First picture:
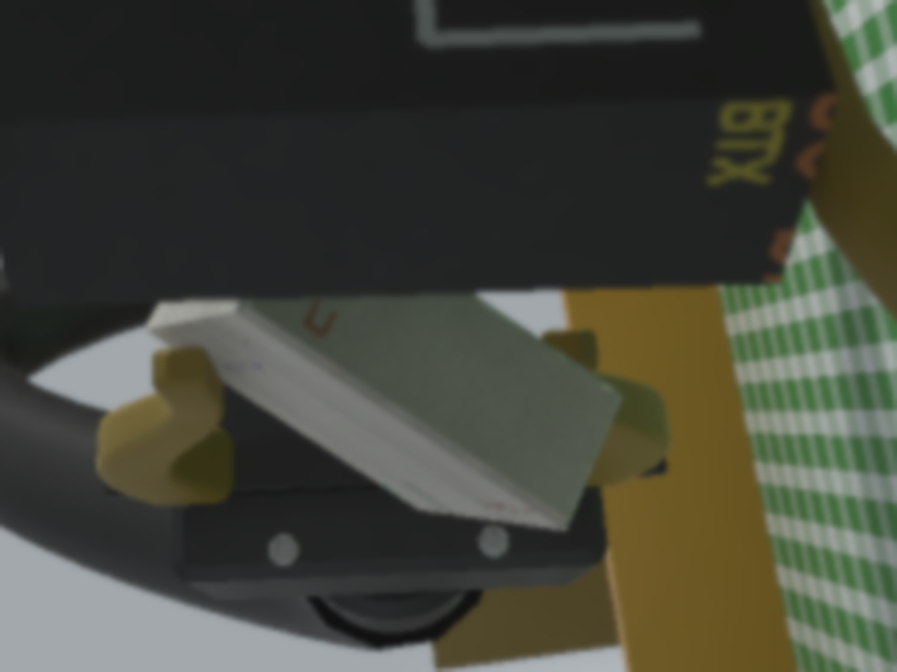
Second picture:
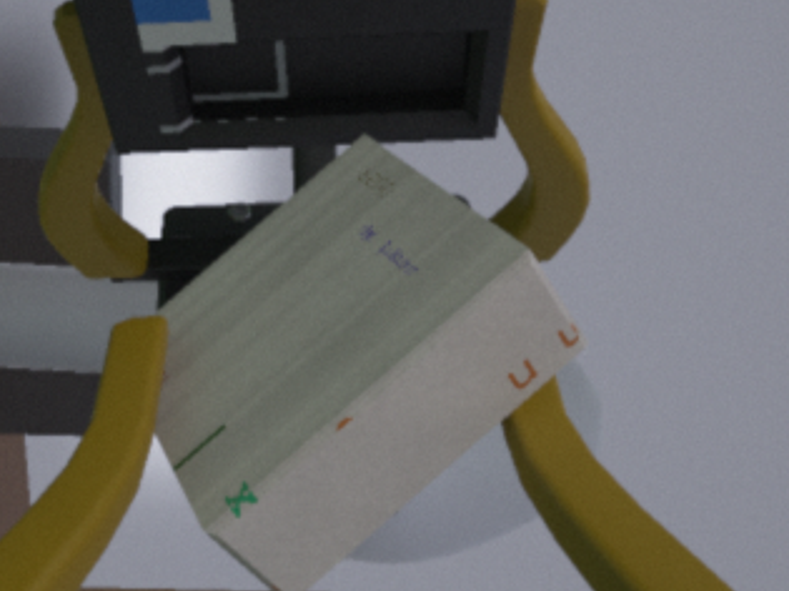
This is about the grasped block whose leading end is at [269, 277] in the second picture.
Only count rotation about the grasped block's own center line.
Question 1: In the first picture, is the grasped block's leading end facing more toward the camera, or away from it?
toward
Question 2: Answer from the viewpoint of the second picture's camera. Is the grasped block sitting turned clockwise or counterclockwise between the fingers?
counterclockwise
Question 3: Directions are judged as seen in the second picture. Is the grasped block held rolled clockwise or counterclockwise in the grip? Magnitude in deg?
counterclockwise, 33.0°
